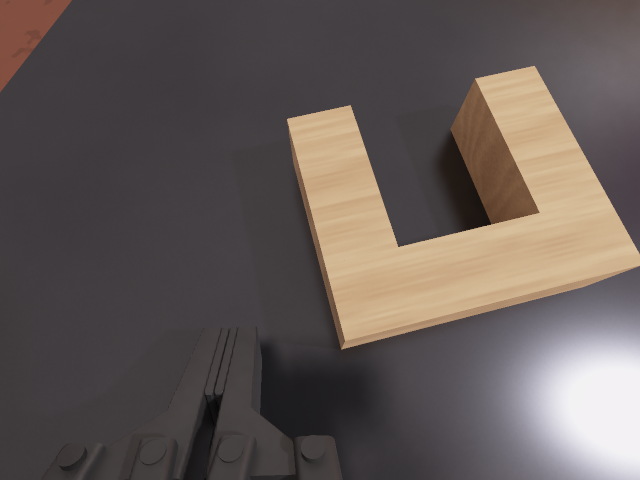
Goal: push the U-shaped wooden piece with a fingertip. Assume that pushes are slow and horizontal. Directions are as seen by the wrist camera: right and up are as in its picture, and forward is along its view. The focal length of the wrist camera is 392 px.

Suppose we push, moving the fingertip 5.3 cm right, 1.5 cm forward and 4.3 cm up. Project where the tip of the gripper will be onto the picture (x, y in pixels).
[414, 194]

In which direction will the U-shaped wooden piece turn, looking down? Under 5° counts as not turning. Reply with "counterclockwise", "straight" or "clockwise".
clockwise

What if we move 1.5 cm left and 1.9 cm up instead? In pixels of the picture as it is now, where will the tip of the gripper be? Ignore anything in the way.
[178, 275]
